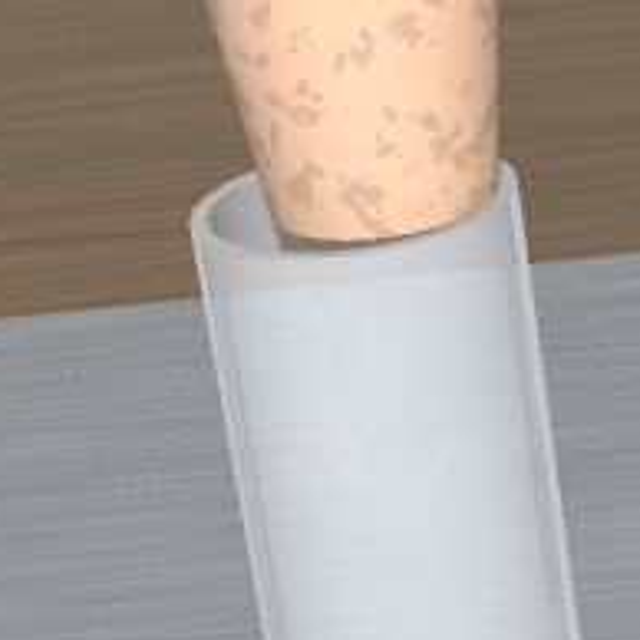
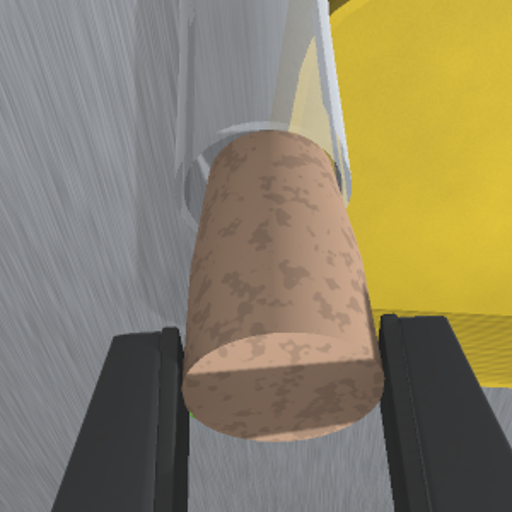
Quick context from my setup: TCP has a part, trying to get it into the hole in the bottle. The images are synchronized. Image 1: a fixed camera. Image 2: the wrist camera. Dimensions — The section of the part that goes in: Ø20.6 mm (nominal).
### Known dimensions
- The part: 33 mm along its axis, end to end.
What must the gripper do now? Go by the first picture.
Move the part 2.3 mm to the left and 1.4 mm away from the viewer. Then guide it straight in.
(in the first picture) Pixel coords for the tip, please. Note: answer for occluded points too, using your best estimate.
[385, 199]
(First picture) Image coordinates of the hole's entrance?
[353, 199]
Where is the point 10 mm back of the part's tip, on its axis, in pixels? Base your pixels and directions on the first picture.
[364, 64]
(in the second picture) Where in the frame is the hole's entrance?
[263, 193]
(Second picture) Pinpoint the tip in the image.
[271, 180]
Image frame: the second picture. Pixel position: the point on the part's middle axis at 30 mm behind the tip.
[282, 370]
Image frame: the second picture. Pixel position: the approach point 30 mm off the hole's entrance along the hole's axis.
[272, 381]
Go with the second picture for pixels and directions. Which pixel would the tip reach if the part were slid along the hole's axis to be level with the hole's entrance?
[271, 179]
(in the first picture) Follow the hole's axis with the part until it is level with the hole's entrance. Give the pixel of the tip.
[385, 201]
